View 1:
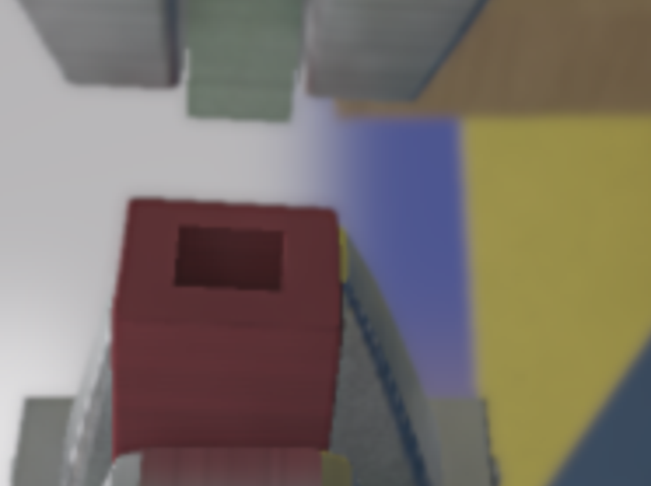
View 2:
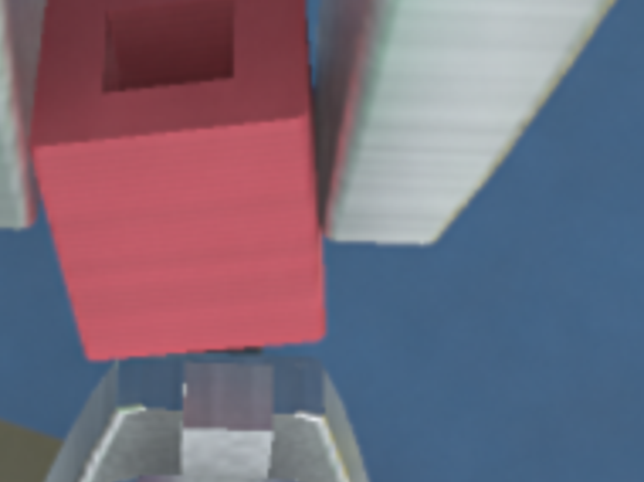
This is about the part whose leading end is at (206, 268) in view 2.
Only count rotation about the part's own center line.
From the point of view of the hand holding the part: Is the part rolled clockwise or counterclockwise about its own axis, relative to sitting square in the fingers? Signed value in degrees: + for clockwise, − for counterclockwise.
0
